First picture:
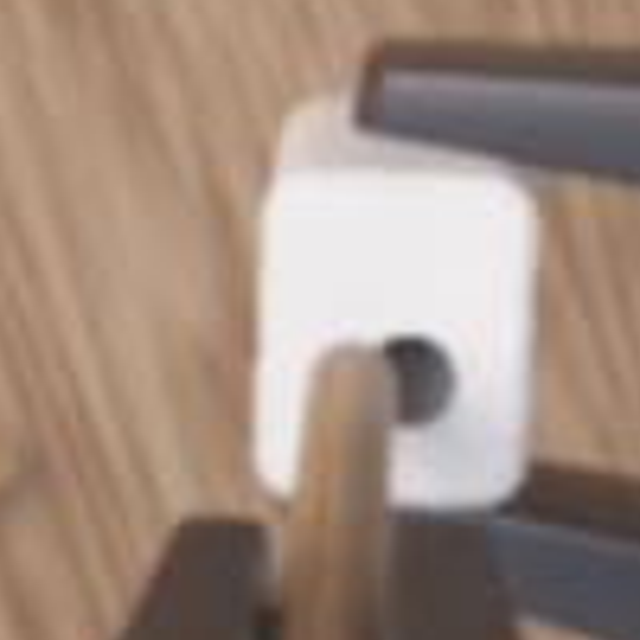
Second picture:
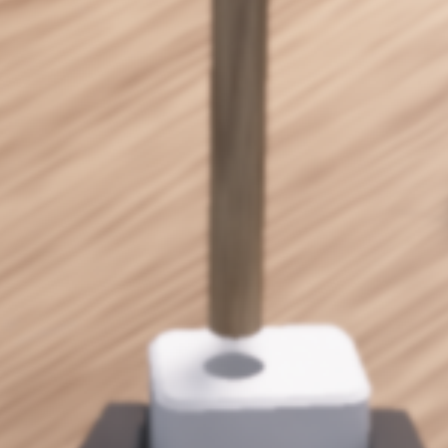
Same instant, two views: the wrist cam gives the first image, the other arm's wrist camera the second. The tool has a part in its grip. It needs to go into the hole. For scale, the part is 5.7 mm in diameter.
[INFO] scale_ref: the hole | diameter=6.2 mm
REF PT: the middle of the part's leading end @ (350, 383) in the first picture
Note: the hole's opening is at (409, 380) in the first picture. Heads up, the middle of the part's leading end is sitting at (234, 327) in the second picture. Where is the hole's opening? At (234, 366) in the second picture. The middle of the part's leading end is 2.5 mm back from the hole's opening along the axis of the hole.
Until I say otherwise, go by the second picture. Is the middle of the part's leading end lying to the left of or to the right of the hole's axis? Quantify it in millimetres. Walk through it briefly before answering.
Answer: Leading end at (234, 327), hole at (234, 366)
Gap along the axis ≈ 2.5 mm
Pushed straight in, it lands at (234, 350)
Its miss has a component of 0.3 px left
Scale that way ≈ 10.02 px/mm
Offset = 0.3 / 10.02 = 0.0 mm
=> 0.0 mm

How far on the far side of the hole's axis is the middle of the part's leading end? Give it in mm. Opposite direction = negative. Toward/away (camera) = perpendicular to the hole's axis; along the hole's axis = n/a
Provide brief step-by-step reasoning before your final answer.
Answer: The second picture: leading end at (234, 327), hole at (234, 366)
The first picture: leading end at (350, 383), hole at (409, 380)
Let g be the gap along the axis, d the offset away from the second picture's camera, and s the offset to the right in the second picture
s ≈ 0.0 mm
In the second picture it looks 3.8 mm out along the axis: 0.9 g + 0.43 d = 3.8
In the first picture it looks -3.6 mm across the axis (right is positive): -0.99 d + 0.11 s = -3.6
Solving: g = 2.5 mm, d = 3.6 mm
=> 3.6

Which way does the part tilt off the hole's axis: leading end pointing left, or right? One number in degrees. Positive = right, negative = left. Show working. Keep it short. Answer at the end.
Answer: Leading end at (234, 327)
30 mm back along its center line: (239, 38)
If it were straight, that would be at (239, 38)
The difference has a component of 0.1 px right
At about 10.41 px/mm, that's 0.1 / 10.41 = 0.0 mm
Its rear end leans asin(0.0 / 30) = 0° that way
=> 0

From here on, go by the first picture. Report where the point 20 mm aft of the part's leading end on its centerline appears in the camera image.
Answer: (341, 483)

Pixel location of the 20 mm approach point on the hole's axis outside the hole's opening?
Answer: (406, 478)

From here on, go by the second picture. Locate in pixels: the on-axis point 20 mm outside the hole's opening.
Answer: (237, 173)

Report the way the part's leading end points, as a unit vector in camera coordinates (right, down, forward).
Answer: [-0.02, 0.97, 0.24]

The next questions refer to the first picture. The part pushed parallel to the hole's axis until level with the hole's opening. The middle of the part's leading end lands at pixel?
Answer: (351, 372)
